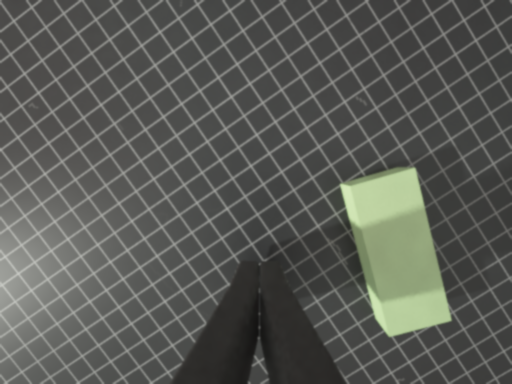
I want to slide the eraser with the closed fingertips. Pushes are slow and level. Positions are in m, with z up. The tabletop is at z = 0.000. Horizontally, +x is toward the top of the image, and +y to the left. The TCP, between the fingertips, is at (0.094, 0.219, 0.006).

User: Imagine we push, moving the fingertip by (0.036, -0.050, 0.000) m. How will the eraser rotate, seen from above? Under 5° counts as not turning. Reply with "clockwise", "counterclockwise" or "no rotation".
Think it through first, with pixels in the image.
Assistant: The push goes from (259, 287) to (402, 189).
In the image, it goes mostly right.
The center of mass is at (393, 249).
The push's line passes above the center of mass.
Pushing right, above the center of mass, turns it clockwise.
Answer: clockwise
